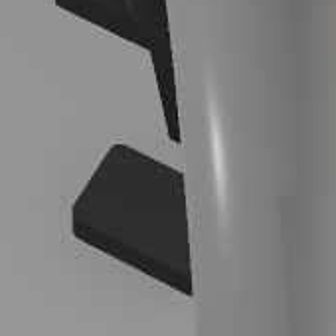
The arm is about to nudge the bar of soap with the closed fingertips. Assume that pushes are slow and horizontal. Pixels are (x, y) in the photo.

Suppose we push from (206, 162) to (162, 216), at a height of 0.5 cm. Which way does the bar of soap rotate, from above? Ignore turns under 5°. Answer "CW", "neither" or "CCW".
neither
